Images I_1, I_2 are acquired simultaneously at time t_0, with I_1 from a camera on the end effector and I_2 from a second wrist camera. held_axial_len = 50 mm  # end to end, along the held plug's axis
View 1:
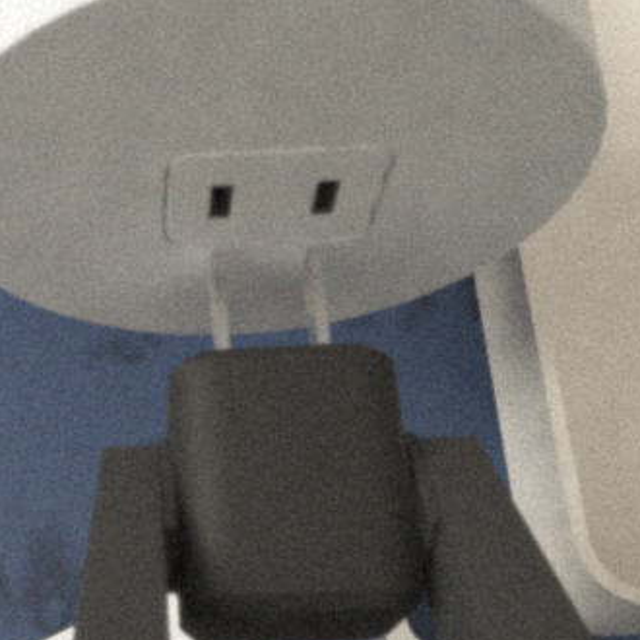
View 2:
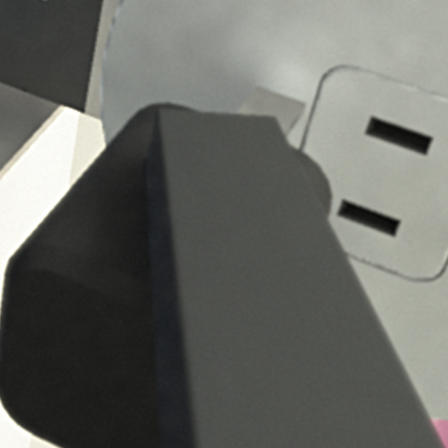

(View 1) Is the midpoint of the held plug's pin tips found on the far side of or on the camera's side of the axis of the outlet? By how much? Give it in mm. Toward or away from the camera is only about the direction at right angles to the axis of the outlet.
Far side, 14.3 mm
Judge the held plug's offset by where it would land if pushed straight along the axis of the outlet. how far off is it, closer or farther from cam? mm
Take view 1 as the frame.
farther, 14.3 mm
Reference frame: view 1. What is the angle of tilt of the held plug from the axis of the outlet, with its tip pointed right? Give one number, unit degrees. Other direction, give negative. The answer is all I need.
-1
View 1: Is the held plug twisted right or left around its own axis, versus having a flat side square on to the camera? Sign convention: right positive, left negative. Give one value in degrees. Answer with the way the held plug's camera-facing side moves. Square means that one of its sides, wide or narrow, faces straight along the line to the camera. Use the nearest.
8
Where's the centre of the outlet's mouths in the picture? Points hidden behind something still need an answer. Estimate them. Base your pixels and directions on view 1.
(272, 199)
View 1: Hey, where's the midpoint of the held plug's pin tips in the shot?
(262, 260)
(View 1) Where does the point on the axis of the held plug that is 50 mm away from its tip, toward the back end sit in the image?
(296, 628)
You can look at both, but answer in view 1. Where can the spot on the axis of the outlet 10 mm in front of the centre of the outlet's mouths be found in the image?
(278, 272)
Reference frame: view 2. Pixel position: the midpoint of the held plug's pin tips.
(270, 139)
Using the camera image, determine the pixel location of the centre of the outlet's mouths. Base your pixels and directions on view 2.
(383, 177)
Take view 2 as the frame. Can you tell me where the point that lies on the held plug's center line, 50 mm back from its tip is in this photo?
(95, 382)
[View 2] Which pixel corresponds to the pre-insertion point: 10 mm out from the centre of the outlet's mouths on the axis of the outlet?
(358, 220)
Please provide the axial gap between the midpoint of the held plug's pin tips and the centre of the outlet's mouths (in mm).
0.3 mm
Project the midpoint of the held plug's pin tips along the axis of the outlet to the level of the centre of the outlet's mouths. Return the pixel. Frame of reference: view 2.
(270, 138)
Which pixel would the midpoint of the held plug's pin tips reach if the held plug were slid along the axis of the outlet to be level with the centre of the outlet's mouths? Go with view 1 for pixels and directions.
(262, 257)
